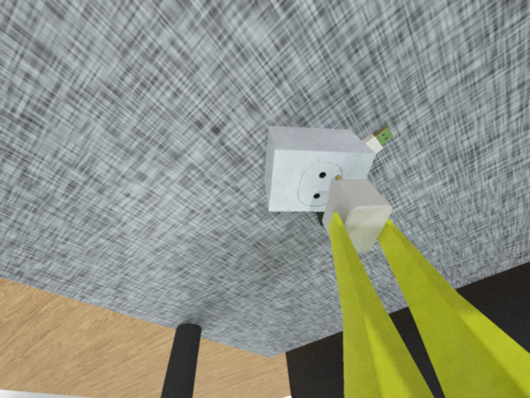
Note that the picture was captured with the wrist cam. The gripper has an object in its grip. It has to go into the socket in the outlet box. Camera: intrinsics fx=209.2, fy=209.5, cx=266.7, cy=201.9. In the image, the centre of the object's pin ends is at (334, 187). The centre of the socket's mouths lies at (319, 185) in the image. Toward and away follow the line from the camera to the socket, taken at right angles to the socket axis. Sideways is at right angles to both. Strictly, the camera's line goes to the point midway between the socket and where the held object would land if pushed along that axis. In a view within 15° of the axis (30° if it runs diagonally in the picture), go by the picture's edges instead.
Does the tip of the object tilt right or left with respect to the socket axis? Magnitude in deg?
Left, 1.1°
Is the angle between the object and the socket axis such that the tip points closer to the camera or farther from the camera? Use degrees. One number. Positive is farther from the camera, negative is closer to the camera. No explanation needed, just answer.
-1.3
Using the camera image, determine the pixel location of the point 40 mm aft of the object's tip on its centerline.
(358, 225)
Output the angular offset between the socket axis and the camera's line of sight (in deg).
38.3°
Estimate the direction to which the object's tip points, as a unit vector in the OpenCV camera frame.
[-0.11, -0.62, 0.78]
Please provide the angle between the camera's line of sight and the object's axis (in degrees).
41.9°
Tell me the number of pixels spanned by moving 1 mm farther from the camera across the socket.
1.0
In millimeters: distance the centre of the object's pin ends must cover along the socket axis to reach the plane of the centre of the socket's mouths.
3 mm
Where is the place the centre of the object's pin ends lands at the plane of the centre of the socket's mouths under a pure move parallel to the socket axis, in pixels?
(332, 185)
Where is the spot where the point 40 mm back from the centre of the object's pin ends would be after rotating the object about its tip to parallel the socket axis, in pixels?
(356, 224)
